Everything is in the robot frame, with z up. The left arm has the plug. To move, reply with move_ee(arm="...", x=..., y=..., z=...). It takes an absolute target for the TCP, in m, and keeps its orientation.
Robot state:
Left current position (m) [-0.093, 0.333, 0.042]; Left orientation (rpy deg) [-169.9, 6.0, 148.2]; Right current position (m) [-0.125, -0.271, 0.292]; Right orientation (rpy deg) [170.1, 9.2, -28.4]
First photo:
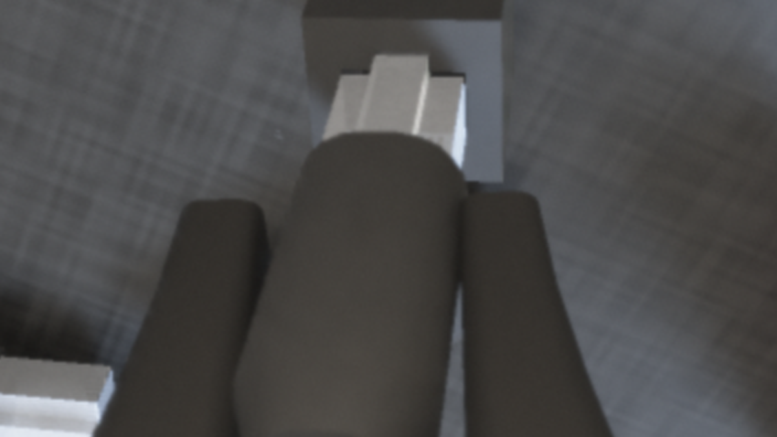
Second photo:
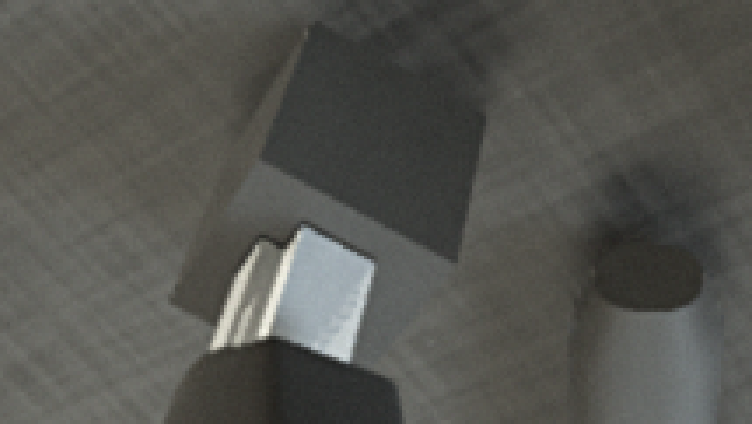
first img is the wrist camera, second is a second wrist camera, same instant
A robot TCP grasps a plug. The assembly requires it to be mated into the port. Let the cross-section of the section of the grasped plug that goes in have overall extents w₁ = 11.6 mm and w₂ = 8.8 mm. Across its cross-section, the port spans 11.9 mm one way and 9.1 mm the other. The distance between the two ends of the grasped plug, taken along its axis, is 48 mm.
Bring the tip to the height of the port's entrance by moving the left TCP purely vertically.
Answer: move_ee(arm="left", x=-0.093, y=0.333, z=0.042)
